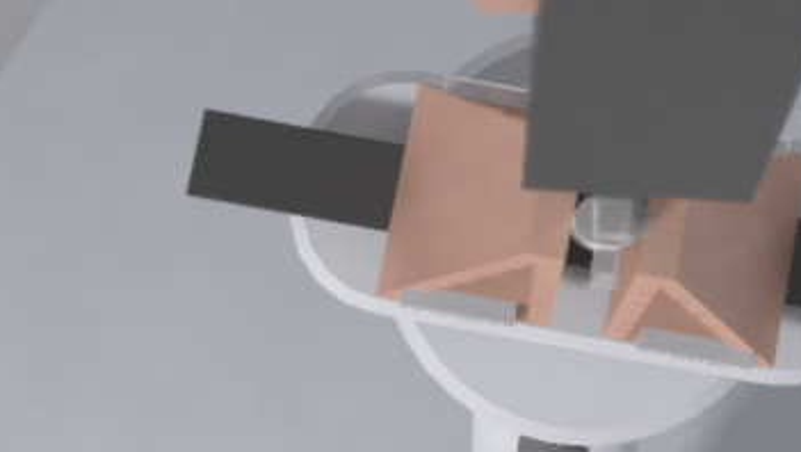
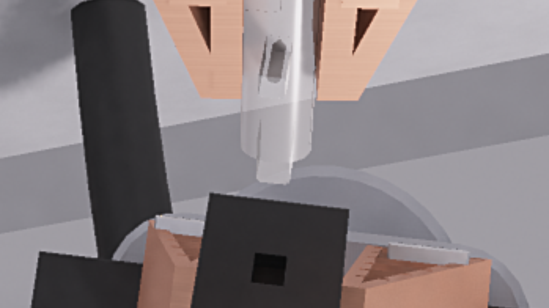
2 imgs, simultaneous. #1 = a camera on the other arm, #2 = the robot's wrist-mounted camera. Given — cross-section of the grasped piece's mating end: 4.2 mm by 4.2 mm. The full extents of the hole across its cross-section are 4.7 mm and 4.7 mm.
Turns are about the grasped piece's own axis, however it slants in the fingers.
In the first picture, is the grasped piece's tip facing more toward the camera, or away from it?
toward
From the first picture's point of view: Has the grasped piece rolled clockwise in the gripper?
no
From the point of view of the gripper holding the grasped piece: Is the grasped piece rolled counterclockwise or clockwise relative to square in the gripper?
clockwise
